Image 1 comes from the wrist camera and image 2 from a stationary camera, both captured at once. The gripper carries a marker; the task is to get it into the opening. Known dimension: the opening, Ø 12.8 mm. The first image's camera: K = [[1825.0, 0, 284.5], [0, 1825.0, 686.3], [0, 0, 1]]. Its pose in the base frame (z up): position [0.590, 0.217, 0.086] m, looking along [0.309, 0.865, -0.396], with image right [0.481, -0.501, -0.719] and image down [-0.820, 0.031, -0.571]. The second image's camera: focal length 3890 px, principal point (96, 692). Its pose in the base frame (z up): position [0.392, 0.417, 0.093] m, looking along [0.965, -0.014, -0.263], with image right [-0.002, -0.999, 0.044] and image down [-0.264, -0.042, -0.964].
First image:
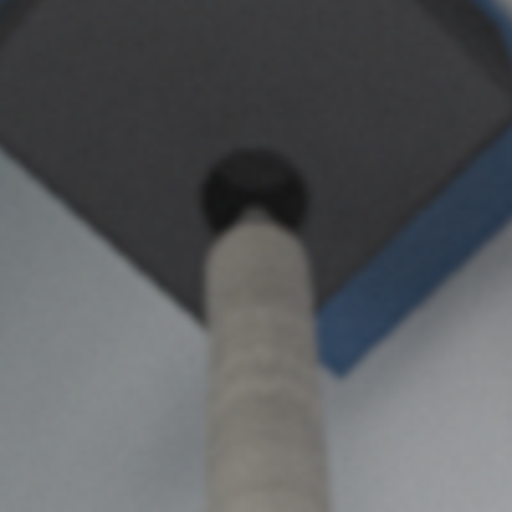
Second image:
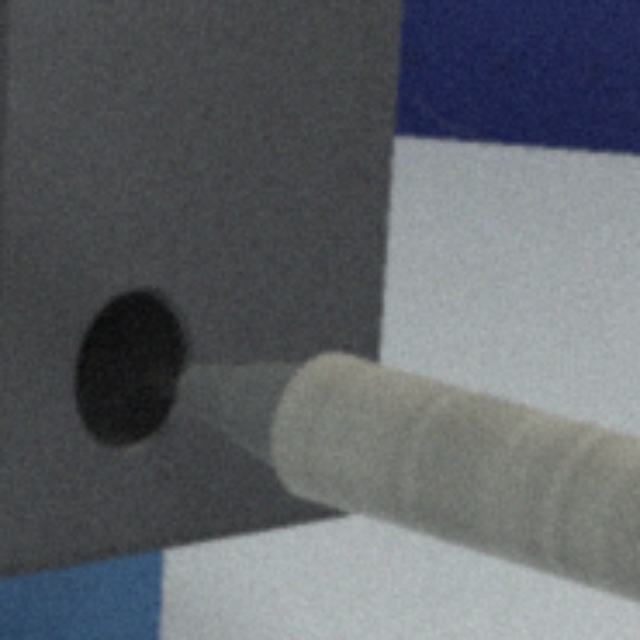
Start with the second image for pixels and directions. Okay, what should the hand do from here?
Tilt the marker's tail end 2° up in the image, pivoting on its leading end. Then slide it straight in.
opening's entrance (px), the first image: (254, 203)
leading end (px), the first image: (254, 207)
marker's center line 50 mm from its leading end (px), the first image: (263, 401)
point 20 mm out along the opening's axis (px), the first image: (252, 265)
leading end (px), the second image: (150, 374)
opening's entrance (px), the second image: (134, 370)
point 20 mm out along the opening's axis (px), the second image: (314, 412)
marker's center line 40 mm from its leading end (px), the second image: (525, 486)
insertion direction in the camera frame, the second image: [-0.69, -0.22, 0.69]
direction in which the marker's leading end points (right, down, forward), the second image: [-0.69, -0.26, 0.67]
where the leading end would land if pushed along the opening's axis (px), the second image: (135, 370)
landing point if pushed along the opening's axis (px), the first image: (254, 202)
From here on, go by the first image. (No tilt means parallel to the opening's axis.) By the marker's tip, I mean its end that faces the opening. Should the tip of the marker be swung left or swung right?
It should be swung right.
